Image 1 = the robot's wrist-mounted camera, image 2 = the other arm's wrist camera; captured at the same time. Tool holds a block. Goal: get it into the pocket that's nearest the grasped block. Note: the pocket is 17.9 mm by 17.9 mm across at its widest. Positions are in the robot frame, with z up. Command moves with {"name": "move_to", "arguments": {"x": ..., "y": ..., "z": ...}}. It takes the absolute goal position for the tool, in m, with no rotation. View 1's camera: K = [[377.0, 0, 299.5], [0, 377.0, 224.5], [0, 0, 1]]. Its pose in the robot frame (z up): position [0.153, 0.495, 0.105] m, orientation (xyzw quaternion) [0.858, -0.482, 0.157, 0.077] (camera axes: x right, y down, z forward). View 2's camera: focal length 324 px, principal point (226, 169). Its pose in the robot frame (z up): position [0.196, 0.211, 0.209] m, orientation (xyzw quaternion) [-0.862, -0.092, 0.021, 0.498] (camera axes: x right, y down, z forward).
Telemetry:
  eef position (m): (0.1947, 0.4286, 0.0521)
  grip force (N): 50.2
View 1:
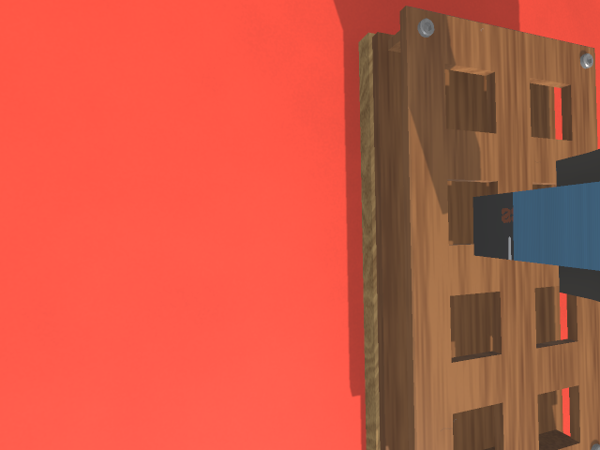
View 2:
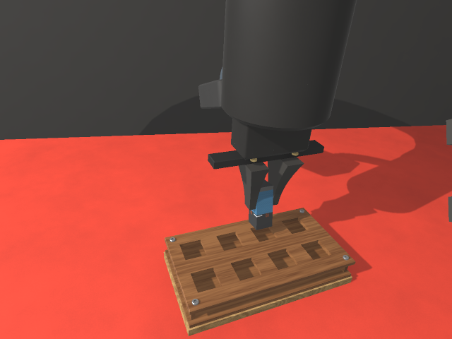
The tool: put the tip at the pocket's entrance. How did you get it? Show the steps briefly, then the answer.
Now at (0.1947, 0.4286, 0.0521)
Move by (0.0041, 0.0010, -0.0092)
x: 0.1947 + 0.0041 = 0.1988
y: 0.4286 + 0.0010 = 0.4296
z: 0.0521 - 0.0092 = 0.0429
So: {"name": "move_to", "arguments": {"x": 0.1988, "y": 0.4296, "z": 0.0429}}
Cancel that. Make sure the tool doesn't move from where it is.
{"name": "move_to", "arguments": {"x": 0.1947, "y": 0.4286, "z": 0.0521}}
